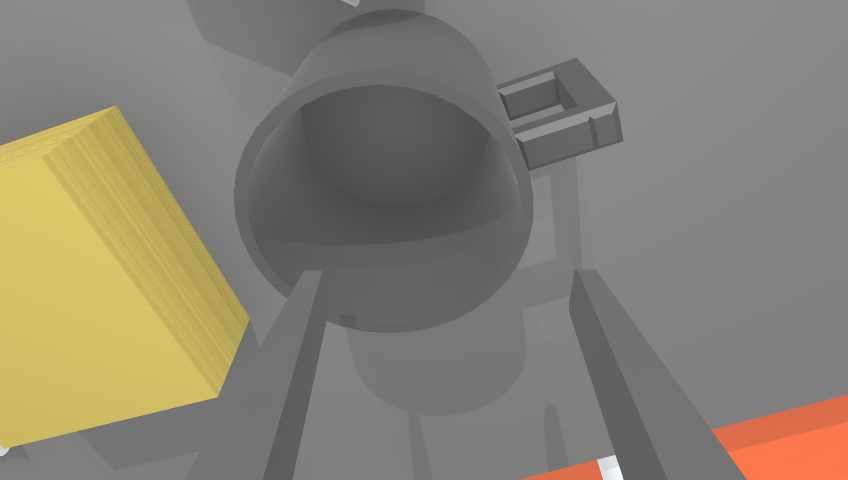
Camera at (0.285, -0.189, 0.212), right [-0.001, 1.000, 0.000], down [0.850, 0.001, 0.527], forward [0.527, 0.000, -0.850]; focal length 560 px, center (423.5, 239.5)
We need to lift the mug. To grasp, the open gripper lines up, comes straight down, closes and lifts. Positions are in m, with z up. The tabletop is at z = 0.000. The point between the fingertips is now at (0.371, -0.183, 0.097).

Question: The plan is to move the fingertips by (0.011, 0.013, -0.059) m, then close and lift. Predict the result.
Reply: It's held firmly, and lifts cleanly.
